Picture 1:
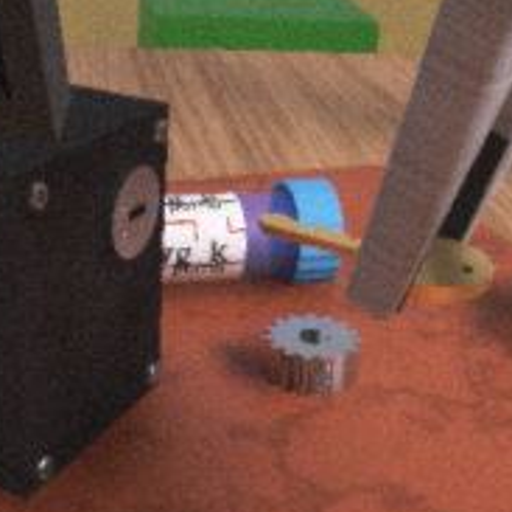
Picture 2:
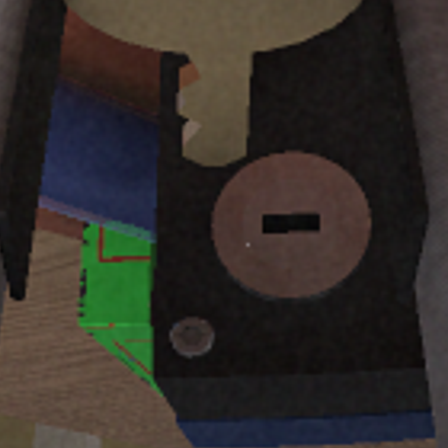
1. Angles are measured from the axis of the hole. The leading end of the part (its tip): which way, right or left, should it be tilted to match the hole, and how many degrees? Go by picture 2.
Right, 5°

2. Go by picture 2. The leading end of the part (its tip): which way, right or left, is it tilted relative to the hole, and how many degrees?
Left, 5°

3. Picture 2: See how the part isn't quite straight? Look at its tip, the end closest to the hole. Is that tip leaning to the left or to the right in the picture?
Left

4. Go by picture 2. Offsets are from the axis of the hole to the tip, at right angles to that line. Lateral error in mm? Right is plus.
-8.2 mm

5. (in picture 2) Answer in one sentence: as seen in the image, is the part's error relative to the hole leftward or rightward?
Its error is leftward.

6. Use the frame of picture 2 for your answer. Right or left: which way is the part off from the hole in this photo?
It's off to the left.
